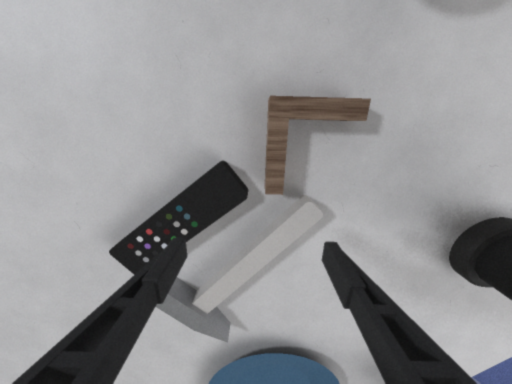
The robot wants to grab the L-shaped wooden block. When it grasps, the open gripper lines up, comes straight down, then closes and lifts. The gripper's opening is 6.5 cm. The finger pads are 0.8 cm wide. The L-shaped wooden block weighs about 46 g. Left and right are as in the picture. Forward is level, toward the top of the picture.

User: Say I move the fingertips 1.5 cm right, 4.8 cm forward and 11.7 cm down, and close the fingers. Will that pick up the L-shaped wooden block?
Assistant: Yes.
